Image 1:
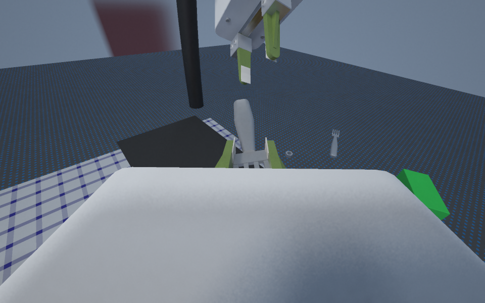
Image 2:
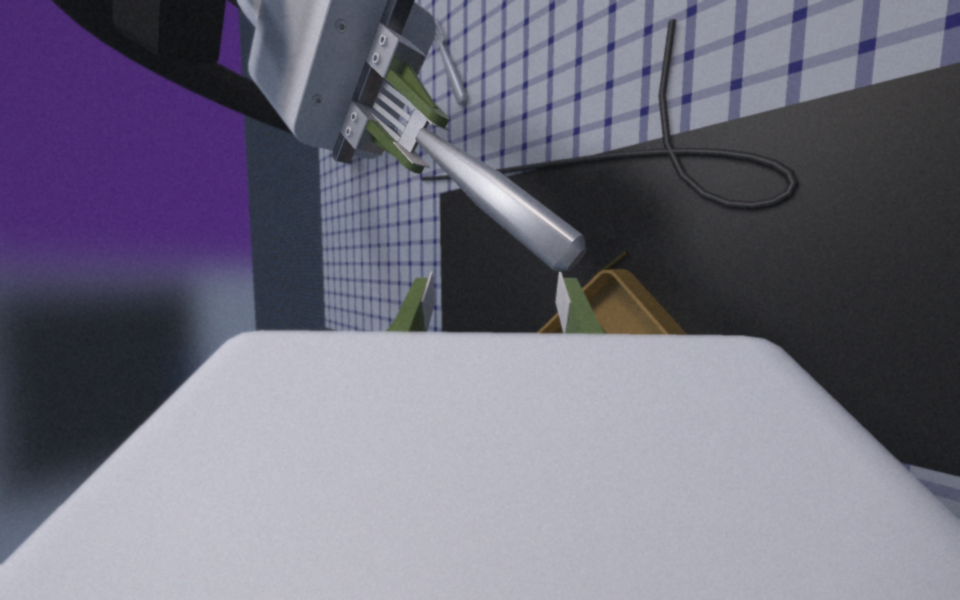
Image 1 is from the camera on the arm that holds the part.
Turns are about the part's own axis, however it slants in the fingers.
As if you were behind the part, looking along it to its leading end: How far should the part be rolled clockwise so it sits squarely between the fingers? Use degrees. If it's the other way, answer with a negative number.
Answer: 7
